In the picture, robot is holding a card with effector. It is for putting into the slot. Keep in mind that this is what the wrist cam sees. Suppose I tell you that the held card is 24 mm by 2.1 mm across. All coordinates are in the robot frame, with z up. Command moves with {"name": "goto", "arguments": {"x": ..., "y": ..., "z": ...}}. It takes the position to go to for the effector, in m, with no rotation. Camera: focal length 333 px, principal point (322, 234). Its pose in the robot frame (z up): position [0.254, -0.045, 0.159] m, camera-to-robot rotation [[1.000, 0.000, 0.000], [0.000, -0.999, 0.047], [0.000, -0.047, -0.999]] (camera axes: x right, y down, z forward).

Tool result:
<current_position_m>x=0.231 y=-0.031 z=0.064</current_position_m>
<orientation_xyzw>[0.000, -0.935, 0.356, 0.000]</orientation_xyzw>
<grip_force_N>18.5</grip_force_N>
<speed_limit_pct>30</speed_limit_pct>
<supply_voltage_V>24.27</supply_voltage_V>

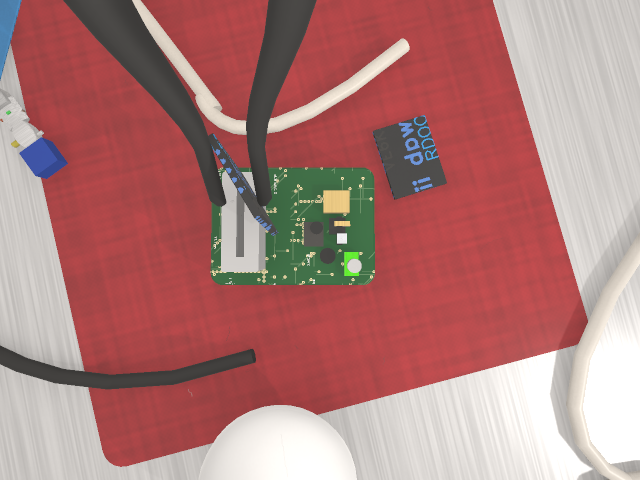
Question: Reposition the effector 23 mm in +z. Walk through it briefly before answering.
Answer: Now at x=0.231 y=-0.031 z=0.064
Move by x=0.000 y=0.000 z=0.023
x: 0.231 + 0.000 = 0.231
y: -0.031 + 0.000 = -0.031
z: 0.064 + 0.023 = 0.087
So: {"name": "goto", "arguments": {"x": 0.231, "y": -0.031, "z": 0.087}}
